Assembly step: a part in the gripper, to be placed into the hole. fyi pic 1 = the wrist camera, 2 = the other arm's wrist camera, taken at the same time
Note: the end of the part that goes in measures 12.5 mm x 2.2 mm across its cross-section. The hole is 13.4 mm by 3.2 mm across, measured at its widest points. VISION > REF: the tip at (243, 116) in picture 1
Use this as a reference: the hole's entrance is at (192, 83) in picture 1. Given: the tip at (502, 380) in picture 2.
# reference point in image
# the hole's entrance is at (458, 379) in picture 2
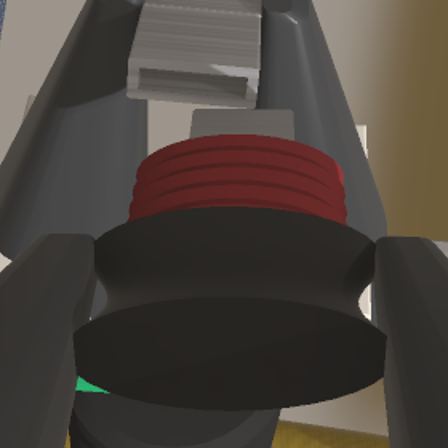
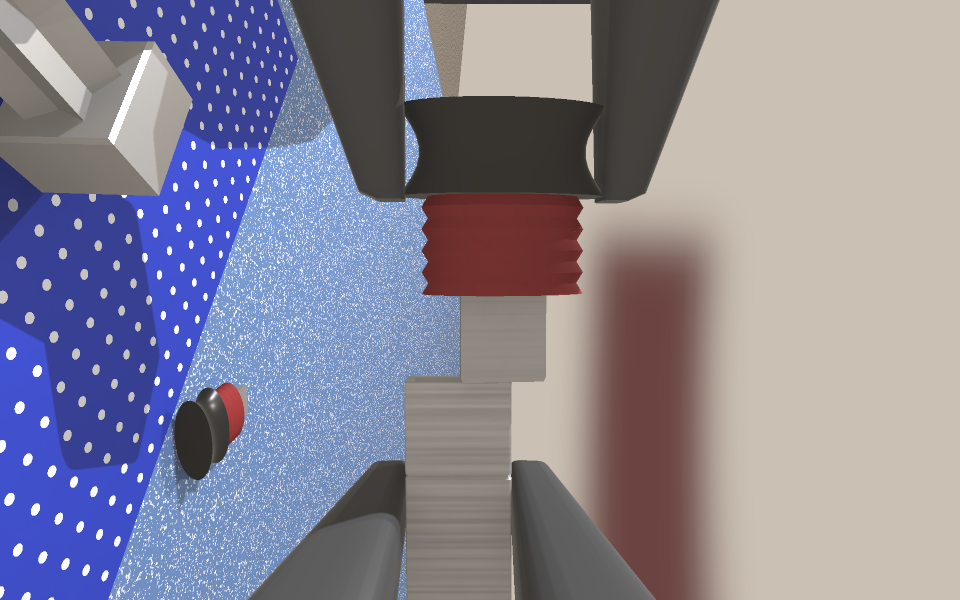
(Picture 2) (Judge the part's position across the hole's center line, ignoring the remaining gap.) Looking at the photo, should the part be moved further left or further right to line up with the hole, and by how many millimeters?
Further left, 7 mm

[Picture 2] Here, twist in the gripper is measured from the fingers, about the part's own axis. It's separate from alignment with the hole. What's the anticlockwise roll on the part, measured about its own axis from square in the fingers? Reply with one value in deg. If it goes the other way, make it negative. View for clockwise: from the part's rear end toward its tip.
0

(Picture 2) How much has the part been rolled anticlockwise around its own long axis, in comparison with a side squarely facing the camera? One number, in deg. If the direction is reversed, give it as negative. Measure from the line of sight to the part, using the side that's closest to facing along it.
7

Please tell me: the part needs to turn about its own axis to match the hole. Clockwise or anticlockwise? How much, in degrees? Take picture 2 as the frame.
5° clockwise

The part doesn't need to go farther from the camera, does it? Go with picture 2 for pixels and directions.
Yes, it does.

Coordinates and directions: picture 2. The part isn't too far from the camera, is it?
No, it isn't.

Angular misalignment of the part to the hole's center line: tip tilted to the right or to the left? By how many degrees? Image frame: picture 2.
0°
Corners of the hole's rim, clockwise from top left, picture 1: (139, 67), (248, 77), (245, 99), (137, 89)
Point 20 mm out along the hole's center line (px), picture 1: (178, 180)
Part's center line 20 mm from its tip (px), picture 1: (237, 217)
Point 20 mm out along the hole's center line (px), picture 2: (458, 249)
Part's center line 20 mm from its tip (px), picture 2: (502, 245)
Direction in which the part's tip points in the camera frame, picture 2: [0.00, 1.00, 0.07]
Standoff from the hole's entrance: 1 mm
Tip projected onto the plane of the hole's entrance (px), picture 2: (502, 384)
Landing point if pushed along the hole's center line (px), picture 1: (243, 114)
